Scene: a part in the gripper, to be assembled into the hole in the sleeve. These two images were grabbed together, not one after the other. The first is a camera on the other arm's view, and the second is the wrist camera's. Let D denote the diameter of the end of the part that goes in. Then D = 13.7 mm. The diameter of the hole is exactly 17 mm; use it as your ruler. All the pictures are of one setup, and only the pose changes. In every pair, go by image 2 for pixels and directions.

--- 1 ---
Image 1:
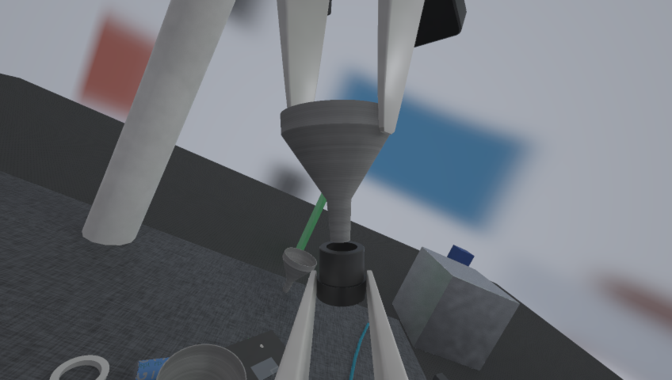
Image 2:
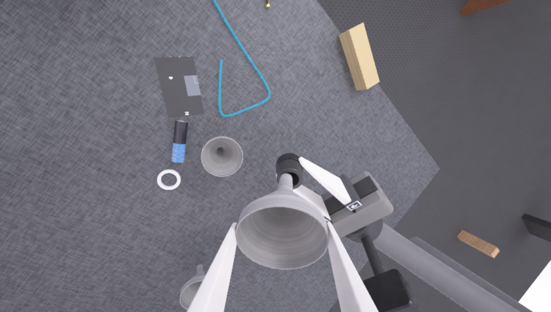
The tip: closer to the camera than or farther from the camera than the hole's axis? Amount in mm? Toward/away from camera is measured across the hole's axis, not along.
closer, 3.0 mm
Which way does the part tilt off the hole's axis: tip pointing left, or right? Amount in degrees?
right, 3°
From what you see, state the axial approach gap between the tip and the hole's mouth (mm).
2.1 mm

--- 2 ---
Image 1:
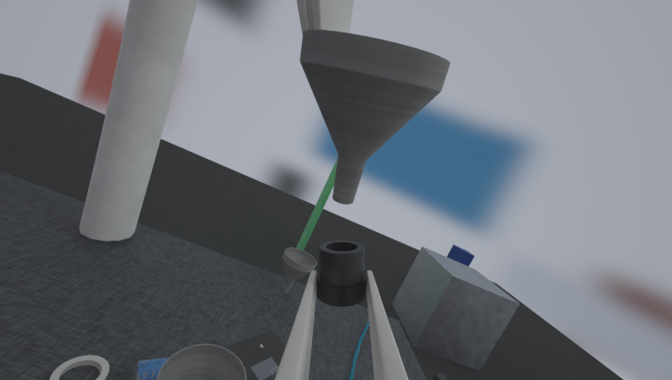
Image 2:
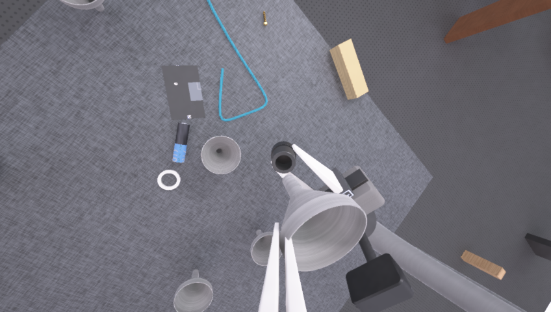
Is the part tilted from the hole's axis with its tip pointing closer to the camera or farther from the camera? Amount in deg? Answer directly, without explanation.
closer, 9°
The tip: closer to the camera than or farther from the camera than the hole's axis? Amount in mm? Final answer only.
farther, 4.1 mm
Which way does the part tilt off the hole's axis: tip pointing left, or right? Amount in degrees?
left, 19°
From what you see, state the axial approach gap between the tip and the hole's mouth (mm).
26.4 mm
